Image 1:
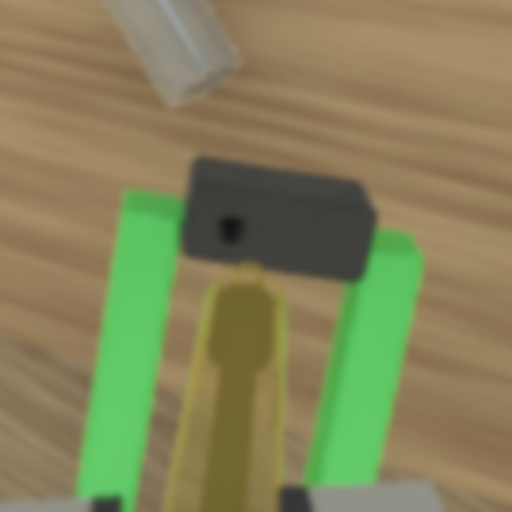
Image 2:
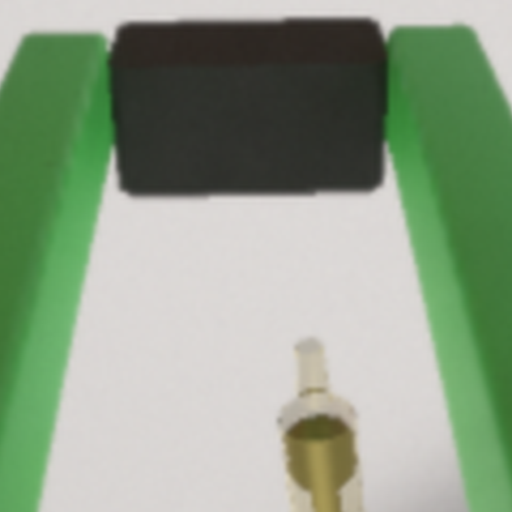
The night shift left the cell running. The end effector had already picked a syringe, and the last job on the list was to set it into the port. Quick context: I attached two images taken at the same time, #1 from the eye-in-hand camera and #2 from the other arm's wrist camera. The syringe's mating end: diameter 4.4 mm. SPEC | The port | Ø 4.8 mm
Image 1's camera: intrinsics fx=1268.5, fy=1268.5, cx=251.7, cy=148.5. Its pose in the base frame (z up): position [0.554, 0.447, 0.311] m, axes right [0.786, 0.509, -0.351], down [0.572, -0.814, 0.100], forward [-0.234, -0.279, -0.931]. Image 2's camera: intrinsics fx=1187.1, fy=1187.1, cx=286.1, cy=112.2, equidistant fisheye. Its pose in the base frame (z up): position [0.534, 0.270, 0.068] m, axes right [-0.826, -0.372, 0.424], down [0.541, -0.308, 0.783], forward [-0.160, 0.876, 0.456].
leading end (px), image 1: (249, 274)
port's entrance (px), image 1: (231, 230)
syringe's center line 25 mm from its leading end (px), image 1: (240, 352)
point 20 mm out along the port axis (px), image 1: (237, 274)
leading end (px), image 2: (308, 345)
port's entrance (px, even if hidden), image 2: (318, 173)
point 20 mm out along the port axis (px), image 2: (317, 319)
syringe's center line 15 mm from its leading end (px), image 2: (319, 437)
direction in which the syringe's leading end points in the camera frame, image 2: [-0.10, -0.91, -0.41]
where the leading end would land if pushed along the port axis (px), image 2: (309, 164)
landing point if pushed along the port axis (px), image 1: (239, 216)
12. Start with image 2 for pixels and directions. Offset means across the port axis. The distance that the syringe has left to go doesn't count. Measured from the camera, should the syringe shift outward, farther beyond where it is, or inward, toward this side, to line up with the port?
Inward
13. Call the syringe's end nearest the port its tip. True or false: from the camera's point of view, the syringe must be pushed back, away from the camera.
False
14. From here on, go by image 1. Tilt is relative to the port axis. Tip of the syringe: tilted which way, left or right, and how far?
5.5° to the right
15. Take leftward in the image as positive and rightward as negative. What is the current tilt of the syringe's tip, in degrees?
-5.5°
